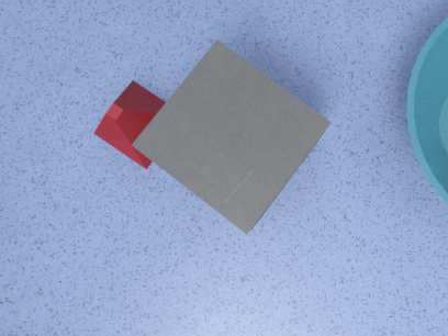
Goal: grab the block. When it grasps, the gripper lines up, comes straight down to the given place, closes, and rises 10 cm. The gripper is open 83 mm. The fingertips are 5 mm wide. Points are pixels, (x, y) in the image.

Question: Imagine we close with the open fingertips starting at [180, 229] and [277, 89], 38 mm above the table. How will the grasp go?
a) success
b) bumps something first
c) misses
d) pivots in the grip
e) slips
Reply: a
